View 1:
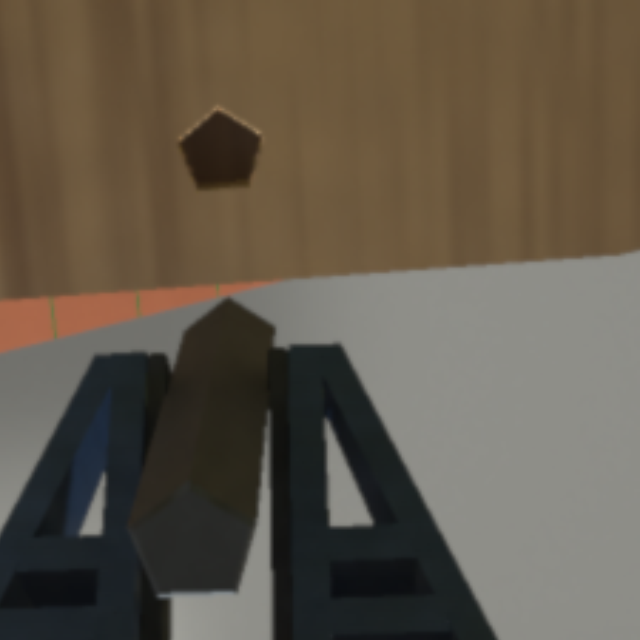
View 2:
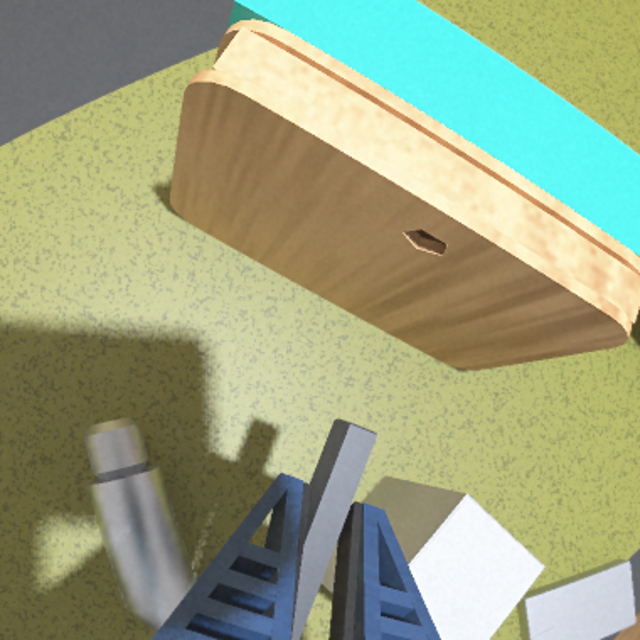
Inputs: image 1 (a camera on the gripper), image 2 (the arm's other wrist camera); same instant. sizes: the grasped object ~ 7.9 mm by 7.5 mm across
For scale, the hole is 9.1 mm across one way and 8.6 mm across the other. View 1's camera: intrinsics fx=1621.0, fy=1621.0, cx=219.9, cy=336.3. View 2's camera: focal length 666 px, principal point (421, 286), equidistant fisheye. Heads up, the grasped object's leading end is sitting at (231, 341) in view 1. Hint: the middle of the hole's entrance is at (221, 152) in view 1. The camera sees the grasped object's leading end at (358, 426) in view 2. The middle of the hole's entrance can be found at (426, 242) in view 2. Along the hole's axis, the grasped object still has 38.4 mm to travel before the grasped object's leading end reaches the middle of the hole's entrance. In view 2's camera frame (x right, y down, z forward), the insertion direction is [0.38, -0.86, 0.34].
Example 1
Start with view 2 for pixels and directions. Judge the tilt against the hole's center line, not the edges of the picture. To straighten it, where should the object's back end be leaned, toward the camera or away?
It should be leaned toward the camera.

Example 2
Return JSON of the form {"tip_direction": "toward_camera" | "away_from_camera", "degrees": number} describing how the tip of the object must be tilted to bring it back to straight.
{"tip_direction": "away_from_camera", "degrees": 4}

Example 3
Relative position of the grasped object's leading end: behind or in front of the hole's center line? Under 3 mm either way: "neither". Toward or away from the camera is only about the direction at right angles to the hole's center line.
in front

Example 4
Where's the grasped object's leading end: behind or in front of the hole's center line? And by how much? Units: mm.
in front, 8 mm

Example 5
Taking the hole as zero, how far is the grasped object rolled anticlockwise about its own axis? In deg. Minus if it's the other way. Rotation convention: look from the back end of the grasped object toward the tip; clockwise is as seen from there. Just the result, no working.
0

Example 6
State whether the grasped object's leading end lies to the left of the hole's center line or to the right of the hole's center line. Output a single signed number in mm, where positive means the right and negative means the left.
3

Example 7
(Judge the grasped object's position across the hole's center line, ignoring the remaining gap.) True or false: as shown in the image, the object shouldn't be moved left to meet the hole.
False

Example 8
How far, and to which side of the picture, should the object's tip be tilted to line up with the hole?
3° to the right

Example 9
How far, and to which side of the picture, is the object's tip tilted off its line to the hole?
3° to the left
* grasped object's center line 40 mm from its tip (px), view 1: (197, 521)
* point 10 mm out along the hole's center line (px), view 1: (222, 173)
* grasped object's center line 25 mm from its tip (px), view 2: (305, 565)
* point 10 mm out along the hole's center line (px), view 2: (405, 286)
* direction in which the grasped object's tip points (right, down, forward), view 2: [0.34, -0.90, 0.28]
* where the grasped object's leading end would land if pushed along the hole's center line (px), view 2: (445, 232)
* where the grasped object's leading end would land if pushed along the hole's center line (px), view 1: (223, 227)

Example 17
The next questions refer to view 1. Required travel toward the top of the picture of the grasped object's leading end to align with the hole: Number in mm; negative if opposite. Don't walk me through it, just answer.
8

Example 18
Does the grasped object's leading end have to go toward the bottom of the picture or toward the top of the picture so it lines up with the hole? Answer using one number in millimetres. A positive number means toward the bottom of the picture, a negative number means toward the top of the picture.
-8
